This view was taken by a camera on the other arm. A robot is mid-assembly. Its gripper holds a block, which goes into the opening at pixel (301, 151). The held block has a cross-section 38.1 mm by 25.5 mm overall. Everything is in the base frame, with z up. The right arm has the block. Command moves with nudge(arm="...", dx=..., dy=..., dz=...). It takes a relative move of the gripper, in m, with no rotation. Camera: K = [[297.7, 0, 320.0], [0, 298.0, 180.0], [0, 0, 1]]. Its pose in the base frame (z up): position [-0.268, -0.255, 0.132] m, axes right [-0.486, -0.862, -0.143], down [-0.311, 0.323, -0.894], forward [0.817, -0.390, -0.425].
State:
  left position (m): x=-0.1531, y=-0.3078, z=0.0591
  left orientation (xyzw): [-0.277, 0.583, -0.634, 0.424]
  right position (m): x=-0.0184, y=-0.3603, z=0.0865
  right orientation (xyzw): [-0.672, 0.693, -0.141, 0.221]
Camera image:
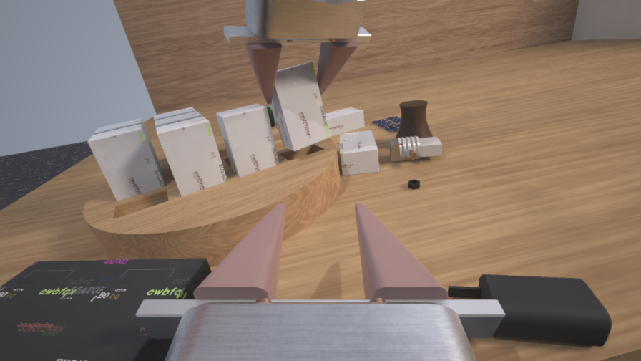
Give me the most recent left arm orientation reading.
[-0.277, 0.583, -0.634, 0.424]
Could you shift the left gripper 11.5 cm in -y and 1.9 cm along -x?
nudge(arm="left", dx=-0.0190, dy=-0.1150, dz=0.0000)
